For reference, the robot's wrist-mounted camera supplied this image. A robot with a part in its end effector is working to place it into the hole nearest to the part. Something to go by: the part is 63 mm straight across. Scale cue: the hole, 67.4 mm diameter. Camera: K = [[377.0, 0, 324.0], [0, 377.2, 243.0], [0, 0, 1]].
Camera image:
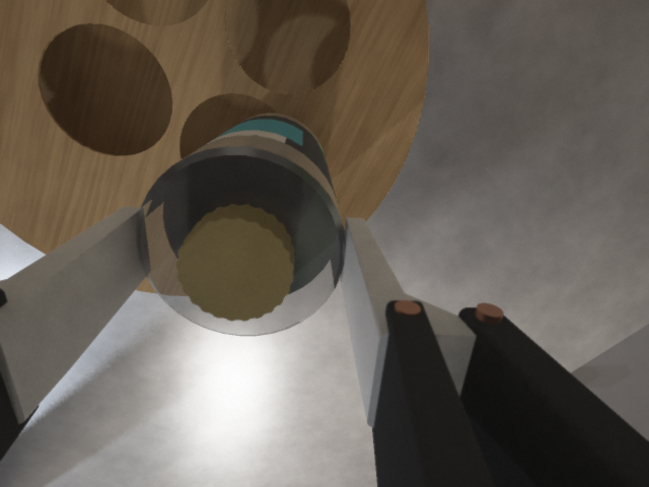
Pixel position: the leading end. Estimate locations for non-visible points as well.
(273, 167)

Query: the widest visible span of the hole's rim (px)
117

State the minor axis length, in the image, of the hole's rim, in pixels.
109

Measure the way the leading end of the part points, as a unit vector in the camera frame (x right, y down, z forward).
[-0.05, -0.39, 0.92]

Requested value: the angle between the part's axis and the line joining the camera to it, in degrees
13

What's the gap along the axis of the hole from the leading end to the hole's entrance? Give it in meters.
Unclear when looking along the axis: roughly 0.000 to 0.021 m. A look from the side would help.

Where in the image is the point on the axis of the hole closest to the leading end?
(237, 155)

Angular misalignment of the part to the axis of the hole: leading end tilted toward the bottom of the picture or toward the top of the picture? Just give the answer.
down

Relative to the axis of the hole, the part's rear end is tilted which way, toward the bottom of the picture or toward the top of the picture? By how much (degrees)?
3° up

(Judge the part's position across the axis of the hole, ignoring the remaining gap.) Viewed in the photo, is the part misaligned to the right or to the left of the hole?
Right

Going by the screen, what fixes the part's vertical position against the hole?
Bring it higher

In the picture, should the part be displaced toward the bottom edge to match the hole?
No

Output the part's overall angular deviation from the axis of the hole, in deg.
5
